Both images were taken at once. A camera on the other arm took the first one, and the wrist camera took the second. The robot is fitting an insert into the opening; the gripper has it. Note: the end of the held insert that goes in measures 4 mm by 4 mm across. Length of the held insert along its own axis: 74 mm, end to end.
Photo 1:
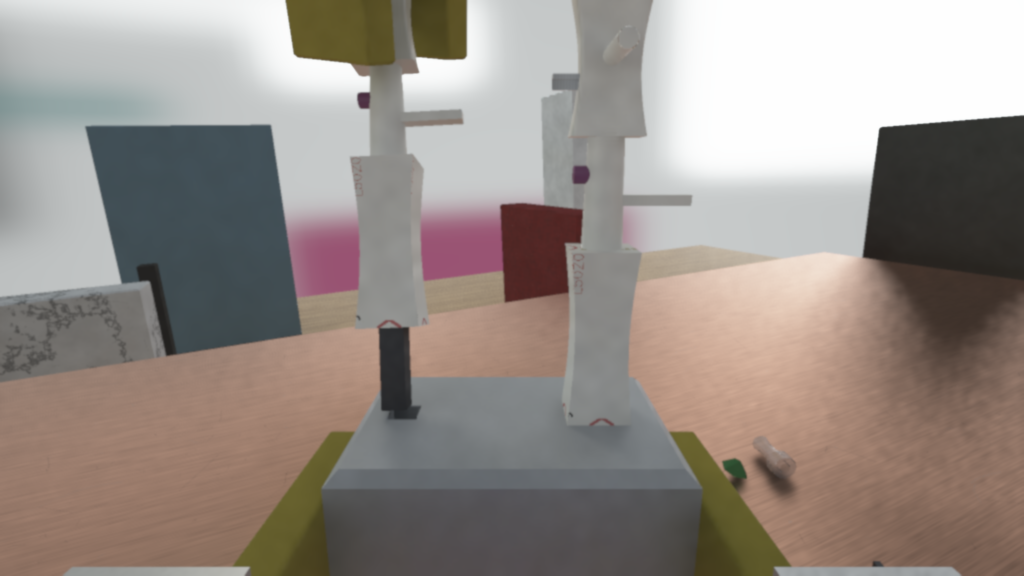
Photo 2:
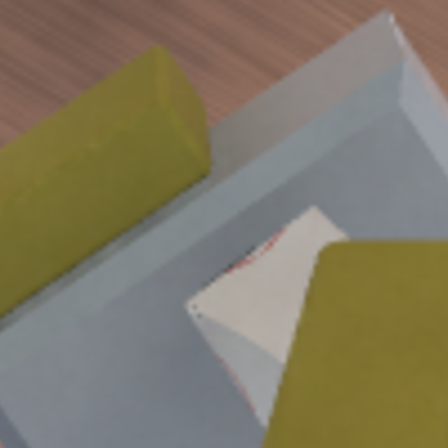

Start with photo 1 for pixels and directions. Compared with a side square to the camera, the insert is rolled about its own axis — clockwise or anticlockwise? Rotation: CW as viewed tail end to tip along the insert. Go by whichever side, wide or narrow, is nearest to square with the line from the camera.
clockwise
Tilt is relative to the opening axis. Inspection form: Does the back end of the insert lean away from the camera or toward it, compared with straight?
The back end leans 16° away from the camera.
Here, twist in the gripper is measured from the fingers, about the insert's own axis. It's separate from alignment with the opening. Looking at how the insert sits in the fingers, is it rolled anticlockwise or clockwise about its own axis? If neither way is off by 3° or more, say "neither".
anticlockwise
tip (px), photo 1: (396, 408)
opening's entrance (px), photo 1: (404, 412)
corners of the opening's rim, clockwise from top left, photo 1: (393, 405), (420, 405), (415, 419), (386, 419)
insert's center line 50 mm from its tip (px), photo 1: (386, 102)
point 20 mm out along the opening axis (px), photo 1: (397, 292)
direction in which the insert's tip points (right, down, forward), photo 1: [0.04, 1.00, -0.03]
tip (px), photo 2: (243, 294)
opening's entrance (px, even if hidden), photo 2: (254, 305)
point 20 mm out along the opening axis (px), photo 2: (264, 434)
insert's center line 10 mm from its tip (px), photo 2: (283, 318)
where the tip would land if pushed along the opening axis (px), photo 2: (243, 290)
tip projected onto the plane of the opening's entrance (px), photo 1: (397, 412)
